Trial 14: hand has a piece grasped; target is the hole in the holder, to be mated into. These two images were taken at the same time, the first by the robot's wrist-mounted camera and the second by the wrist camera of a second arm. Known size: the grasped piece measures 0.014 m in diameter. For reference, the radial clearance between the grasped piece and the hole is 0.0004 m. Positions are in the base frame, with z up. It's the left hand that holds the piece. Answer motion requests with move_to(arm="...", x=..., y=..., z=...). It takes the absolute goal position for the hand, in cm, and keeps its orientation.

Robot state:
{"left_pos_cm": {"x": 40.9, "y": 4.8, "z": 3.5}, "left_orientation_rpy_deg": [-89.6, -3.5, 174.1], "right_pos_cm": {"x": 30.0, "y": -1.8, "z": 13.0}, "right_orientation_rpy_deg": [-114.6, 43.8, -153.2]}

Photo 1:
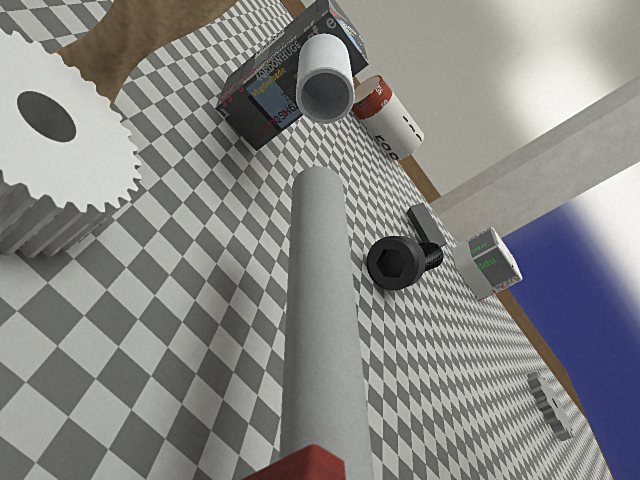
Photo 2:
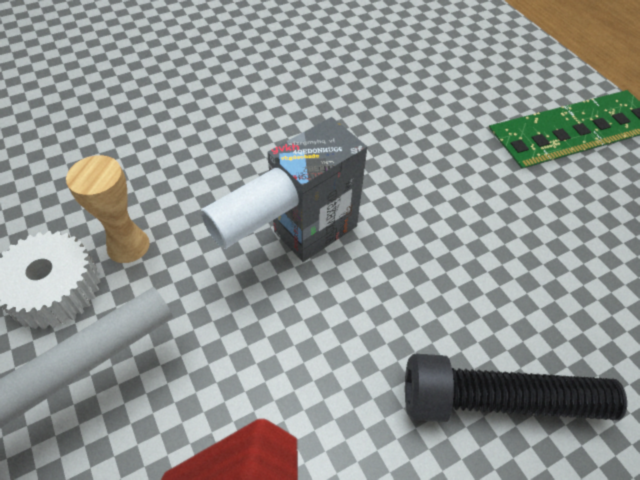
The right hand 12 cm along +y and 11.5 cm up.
move_to(arm="right", x=30.0, y=10.2, z=24.5)
